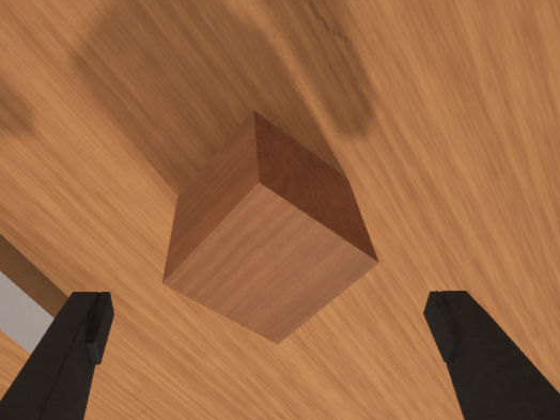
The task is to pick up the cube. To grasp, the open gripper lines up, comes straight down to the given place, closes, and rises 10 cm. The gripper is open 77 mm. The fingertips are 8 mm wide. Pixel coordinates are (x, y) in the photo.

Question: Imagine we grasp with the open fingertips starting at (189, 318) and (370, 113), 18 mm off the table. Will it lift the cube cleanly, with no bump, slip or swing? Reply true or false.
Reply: true
